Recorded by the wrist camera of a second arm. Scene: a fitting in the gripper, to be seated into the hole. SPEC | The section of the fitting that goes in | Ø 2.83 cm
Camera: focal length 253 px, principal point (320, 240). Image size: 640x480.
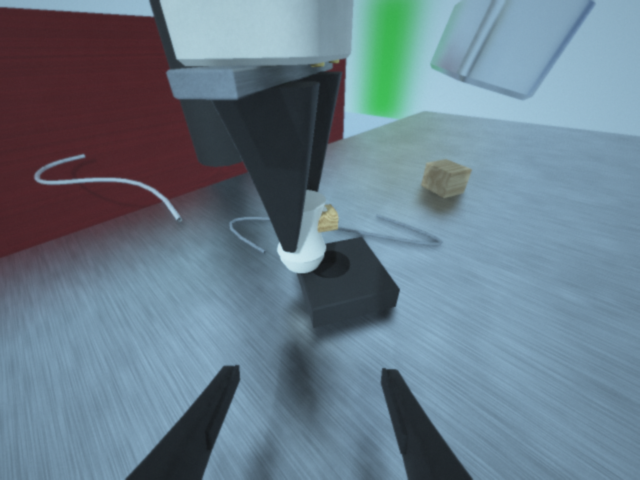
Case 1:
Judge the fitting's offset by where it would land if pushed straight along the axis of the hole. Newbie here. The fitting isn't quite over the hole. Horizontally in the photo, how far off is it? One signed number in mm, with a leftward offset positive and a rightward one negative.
+18 mm
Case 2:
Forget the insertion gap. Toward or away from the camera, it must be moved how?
Away from the camera
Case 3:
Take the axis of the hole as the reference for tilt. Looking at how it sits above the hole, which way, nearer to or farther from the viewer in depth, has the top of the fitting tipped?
Away from the viewer
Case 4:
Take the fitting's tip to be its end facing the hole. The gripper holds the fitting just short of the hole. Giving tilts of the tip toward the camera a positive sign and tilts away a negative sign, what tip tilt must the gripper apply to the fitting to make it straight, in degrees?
-4°
